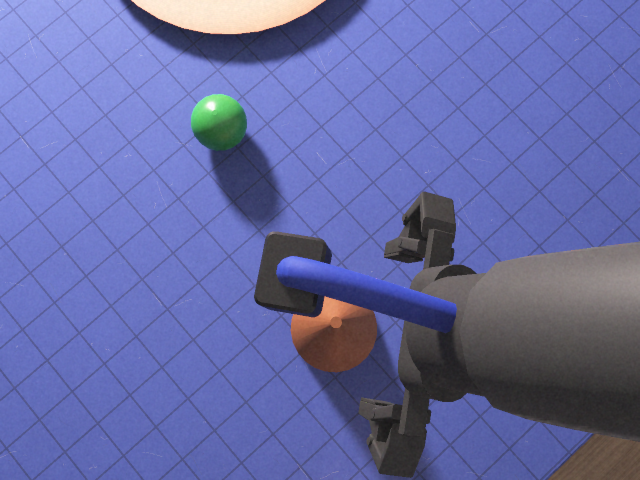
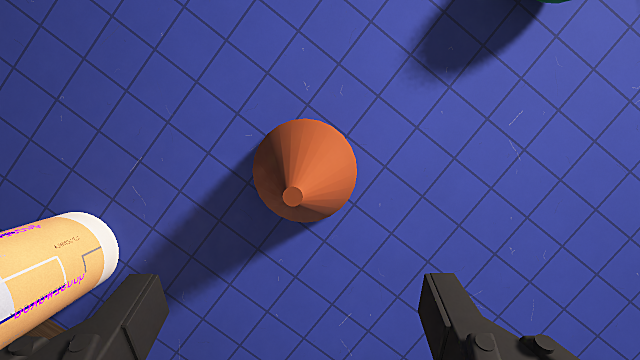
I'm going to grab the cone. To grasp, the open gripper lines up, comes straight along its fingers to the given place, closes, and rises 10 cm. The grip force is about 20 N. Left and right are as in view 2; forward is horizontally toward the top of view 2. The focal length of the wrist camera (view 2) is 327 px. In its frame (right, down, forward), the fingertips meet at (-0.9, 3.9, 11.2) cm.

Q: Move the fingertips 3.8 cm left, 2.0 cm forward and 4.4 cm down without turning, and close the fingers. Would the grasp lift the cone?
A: No.
